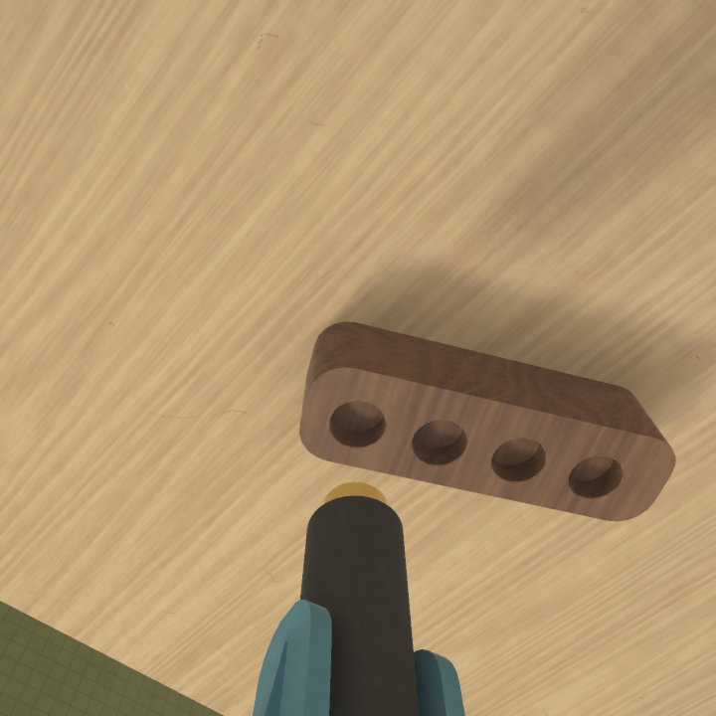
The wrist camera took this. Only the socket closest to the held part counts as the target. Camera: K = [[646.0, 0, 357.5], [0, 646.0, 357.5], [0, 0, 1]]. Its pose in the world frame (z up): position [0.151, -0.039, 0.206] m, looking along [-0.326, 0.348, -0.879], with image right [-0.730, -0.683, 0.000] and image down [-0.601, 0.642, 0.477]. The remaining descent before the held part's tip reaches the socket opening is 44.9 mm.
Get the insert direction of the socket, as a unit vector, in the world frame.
[0.00, 0.00, -1.00]

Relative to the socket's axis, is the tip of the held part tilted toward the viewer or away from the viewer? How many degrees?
0°

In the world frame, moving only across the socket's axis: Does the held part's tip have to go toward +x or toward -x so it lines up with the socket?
-x

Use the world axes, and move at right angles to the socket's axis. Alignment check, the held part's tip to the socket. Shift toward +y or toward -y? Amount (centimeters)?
0.29 cm +y

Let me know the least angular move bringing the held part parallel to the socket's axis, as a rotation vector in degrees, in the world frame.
[0, 0, 0]

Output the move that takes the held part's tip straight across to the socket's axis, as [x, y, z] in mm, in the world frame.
[-3.6, 2.9, 0.0]

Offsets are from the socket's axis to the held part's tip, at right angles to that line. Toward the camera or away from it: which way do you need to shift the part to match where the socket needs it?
Away

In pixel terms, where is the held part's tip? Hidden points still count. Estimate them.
(355, 507)

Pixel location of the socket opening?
(357, 425)

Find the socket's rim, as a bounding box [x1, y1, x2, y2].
[330, 401, 385, 447]

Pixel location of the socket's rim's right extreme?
(385, 425)

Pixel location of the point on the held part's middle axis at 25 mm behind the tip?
(354, 580)

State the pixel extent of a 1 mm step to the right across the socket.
3.0

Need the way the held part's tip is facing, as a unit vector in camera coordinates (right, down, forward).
[0.00, -0.48, 0.88]

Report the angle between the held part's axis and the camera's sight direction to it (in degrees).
41

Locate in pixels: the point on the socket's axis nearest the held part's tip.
(357, 520)

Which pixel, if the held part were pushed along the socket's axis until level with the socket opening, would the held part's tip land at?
(355, 413)
